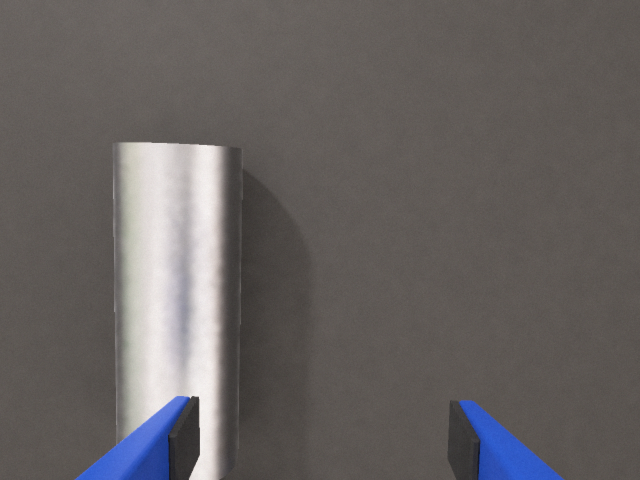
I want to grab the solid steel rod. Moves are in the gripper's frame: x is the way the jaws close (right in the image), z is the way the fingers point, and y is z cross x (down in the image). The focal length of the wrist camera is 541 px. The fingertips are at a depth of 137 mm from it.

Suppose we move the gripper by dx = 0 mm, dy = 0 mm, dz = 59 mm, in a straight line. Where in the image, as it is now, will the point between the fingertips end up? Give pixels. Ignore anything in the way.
[324, 350]

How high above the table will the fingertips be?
12 mm

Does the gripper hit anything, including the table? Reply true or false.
true
